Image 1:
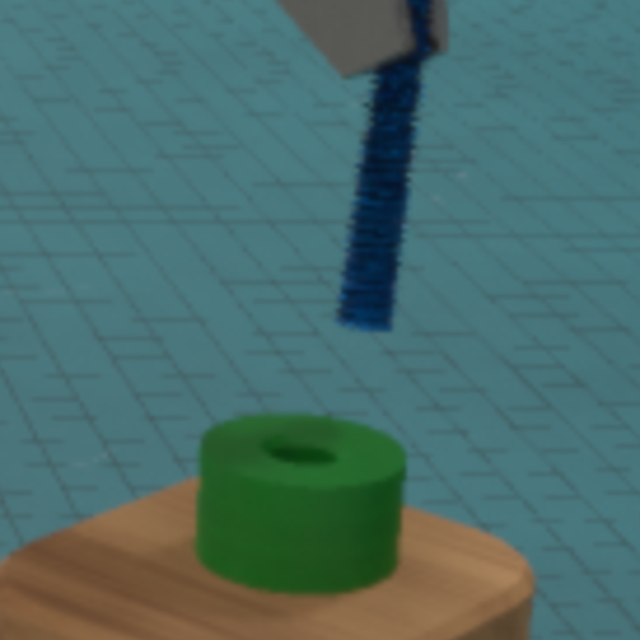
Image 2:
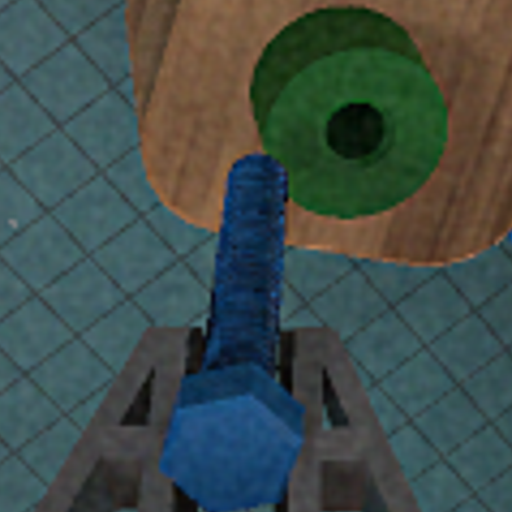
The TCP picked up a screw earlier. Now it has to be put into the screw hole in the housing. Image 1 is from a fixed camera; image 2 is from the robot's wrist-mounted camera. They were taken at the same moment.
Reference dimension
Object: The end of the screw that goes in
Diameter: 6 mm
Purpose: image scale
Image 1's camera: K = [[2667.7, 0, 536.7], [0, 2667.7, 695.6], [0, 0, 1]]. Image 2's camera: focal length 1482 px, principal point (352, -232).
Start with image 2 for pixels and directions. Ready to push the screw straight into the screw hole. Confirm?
No. Swing the screw's tail end 10° right and 3° to the far side, pivoting on its tip. Shift the screw 10.7 mm right and 4.5 mm to the far side. Then slide it straight in.
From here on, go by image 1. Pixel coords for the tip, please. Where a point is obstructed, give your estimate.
(363, 327)
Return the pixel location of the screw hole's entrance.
(304, 449)
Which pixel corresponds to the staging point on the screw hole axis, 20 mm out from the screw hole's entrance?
(318, 243)
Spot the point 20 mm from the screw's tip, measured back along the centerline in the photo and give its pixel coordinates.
(392, 118)
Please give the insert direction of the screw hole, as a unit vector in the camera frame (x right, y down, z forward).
[-0.10, 0.90, 0.43]
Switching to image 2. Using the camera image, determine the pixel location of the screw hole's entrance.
(357, 135)
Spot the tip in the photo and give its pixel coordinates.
(257, 179)
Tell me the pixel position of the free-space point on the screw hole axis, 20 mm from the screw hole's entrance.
(400, 242)
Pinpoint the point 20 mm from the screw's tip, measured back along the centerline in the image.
(245, 304)
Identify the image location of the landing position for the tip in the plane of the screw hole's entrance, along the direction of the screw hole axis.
(246, 133)
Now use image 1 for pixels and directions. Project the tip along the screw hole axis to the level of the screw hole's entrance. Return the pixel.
(356, 415)
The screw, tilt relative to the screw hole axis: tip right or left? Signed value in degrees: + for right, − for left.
-3
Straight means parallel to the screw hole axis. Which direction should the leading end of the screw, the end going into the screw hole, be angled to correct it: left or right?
right
